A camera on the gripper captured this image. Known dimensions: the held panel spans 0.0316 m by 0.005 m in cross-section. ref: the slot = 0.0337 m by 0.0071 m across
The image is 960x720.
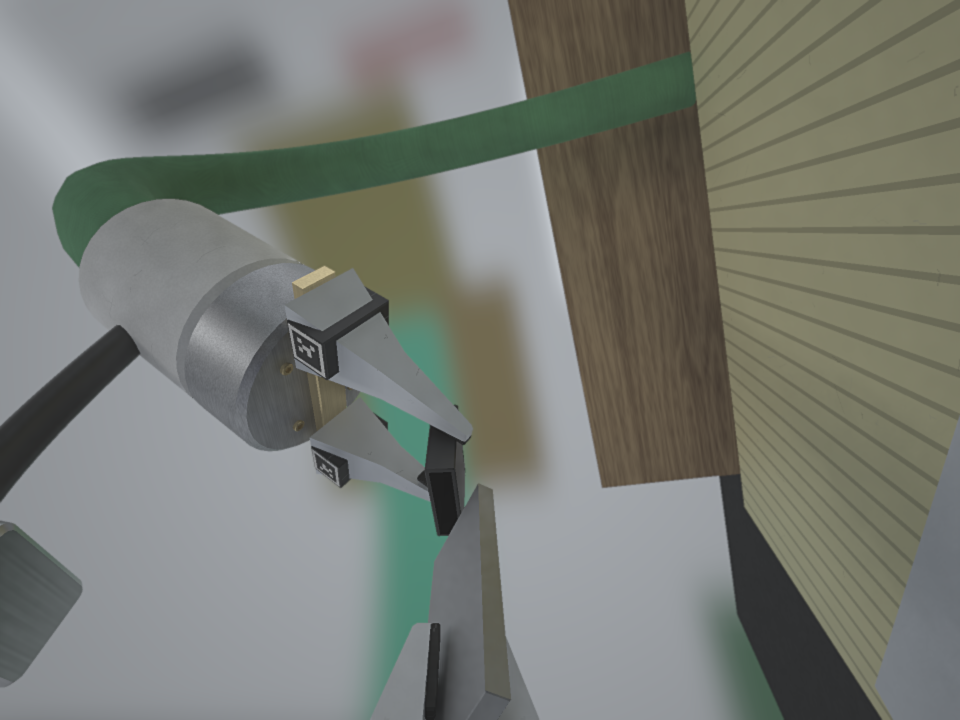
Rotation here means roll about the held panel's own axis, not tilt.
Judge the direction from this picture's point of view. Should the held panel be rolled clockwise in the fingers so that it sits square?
No
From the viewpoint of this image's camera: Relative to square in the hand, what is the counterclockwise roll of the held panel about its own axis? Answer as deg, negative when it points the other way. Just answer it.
-25
